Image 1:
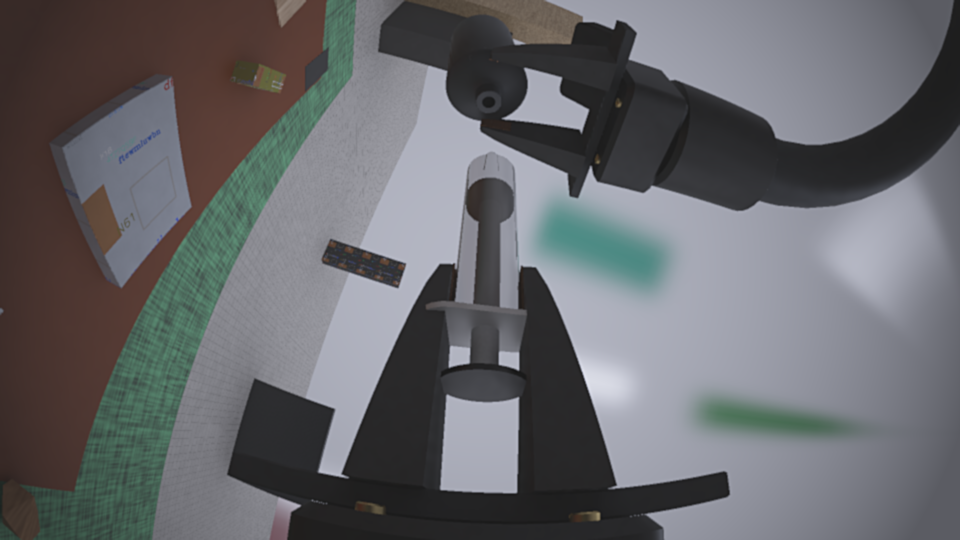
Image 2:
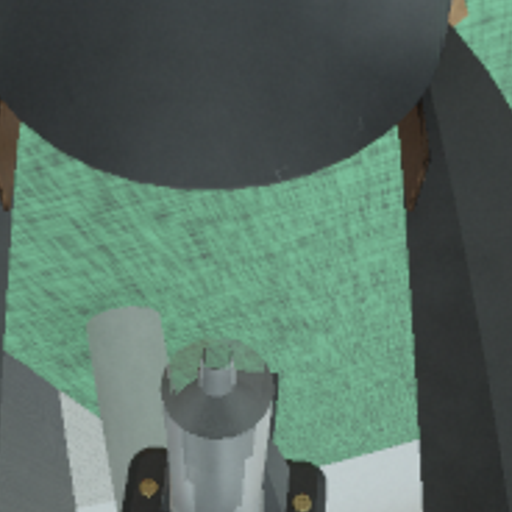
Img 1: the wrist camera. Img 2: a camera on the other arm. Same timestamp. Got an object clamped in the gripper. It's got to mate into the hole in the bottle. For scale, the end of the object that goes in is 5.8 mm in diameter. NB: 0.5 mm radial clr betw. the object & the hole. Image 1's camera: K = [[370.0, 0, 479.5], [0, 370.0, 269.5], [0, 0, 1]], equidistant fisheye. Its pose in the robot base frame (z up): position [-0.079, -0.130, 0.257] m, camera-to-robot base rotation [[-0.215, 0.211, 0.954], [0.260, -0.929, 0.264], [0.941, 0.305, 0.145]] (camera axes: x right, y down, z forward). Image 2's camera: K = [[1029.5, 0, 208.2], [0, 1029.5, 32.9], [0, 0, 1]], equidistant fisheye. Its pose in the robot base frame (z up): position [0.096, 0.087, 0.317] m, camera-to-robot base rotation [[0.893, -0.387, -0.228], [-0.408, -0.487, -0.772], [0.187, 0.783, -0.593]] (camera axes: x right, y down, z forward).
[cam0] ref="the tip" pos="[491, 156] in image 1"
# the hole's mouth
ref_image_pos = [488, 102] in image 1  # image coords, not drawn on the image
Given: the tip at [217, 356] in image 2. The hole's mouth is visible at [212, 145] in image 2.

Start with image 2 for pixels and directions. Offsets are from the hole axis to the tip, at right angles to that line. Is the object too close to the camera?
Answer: No.
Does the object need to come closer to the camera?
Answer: Yes.
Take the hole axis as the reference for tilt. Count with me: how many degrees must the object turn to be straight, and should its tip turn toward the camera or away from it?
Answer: 4 degrees, away from the camera.
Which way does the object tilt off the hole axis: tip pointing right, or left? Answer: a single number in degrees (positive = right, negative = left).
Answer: 0
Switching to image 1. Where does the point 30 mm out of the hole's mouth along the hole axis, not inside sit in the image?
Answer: [492, 131]
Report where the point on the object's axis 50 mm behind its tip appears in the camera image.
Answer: [488, 250]
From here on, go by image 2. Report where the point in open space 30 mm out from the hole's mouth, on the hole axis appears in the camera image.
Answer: [213, 293]
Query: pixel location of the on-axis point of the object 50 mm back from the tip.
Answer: [216, 466]
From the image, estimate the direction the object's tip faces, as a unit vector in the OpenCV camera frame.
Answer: [-0.01, -0.69, -0.73]
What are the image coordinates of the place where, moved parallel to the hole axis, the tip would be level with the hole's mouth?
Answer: [216, 137]
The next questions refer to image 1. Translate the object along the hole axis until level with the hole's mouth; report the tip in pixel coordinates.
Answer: [486, 103]
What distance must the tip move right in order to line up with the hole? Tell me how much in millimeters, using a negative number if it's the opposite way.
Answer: 1.1
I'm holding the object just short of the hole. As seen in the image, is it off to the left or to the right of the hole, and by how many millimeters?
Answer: To the left, 1.1 mm
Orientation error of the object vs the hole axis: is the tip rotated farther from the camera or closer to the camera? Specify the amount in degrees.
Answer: Farther, 1 degree
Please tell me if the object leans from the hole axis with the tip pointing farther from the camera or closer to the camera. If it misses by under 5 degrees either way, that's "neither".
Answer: neither
